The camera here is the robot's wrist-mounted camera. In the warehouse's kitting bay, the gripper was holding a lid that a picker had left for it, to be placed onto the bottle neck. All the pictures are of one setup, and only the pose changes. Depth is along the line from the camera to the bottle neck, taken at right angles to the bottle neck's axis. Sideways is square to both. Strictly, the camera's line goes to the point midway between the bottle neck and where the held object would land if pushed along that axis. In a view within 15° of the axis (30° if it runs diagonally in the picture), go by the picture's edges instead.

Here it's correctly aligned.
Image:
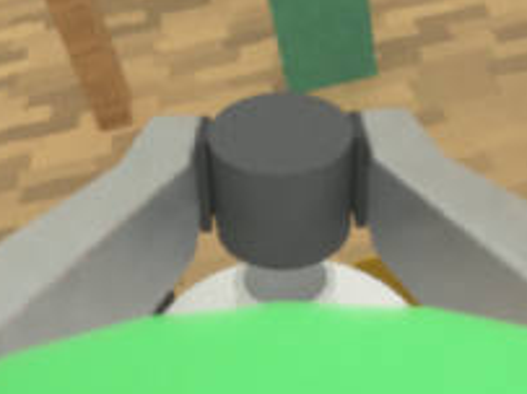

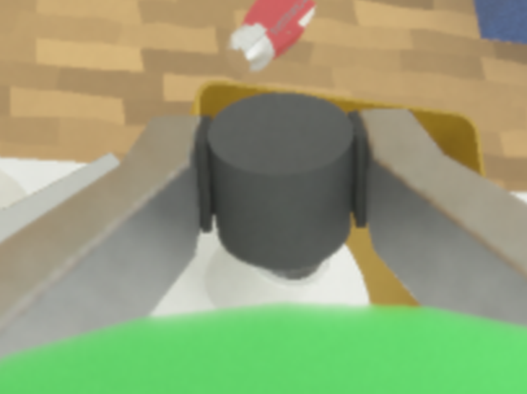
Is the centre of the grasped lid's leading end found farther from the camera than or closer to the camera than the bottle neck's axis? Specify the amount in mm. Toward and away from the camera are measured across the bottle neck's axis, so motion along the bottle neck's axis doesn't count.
closer, 2.2 mm

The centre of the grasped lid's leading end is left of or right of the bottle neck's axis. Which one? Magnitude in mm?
left, 2.2 mm

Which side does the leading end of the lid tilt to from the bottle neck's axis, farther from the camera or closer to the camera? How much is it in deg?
closer, 2.6°

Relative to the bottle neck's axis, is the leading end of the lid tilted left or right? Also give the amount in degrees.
right, 29.5°

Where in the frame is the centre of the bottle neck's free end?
(285, 241)

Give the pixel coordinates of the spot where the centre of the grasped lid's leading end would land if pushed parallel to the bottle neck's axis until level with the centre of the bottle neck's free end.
(271, 240)

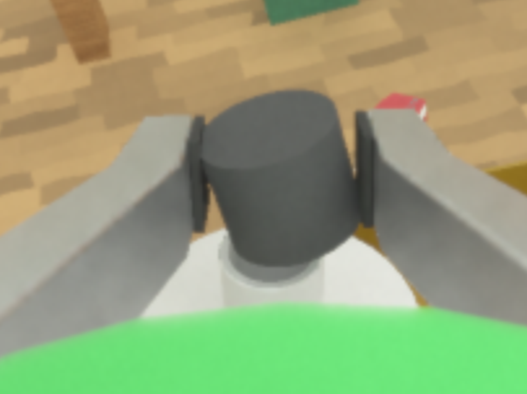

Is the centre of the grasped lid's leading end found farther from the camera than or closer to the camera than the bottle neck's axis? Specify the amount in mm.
farther, 0.3 mm

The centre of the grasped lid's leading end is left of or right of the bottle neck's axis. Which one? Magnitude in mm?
right, 4.9 mm

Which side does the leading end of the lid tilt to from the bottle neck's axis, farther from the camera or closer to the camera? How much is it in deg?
closer, 9.2°

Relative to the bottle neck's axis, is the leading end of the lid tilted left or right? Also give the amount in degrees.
right, 13.3°

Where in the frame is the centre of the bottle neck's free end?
(271, 249)

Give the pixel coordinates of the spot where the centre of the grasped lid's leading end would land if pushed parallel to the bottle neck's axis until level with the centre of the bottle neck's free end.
(297, 247)

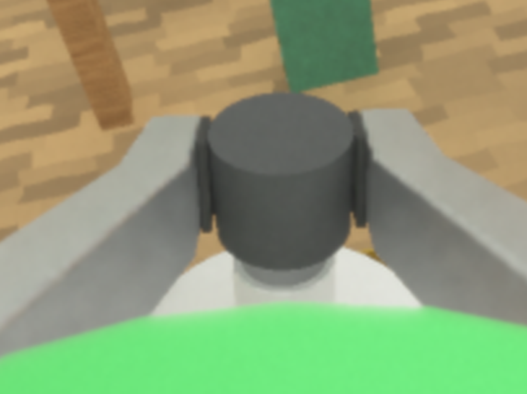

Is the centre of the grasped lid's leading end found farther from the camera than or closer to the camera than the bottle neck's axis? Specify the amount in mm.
closer, 0.1 mm

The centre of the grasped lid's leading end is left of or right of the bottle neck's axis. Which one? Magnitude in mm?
right, 0.2 mm

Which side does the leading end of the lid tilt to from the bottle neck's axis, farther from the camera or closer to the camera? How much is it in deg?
0.0°

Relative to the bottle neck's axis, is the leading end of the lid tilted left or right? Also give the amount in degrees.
left, 0.2°

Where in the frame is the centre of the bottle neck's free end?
(283, 256)

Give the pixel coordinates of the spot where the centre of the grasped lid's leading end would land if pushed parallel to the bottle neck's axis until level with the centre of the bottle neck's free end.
(284, 256)

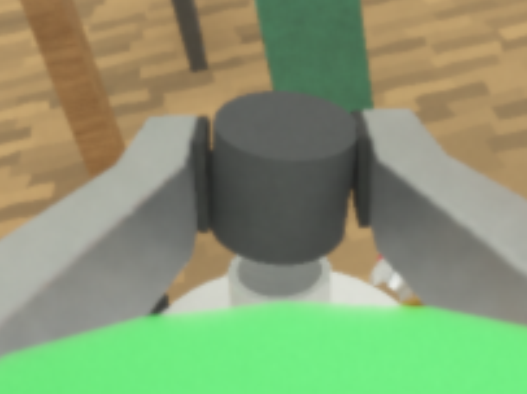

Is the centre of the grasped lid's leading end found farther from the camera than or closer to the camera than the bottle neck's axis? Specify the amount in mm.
closer, 1.9 mm

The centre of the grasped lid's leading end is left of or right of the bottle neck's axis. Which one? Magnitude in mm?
left, 0.1 mm

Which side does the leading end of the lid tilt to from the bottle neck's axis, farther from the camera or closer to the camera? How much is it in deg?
closer, 0.1°

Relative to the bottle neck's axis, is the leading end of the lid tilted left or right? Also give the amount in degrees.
left, 5.9°

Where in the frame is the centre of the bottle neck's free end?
(279, 269)

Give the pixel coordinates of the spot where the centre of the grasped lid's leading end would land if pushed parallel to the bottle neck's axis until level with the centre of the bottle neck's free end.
(279, 275)
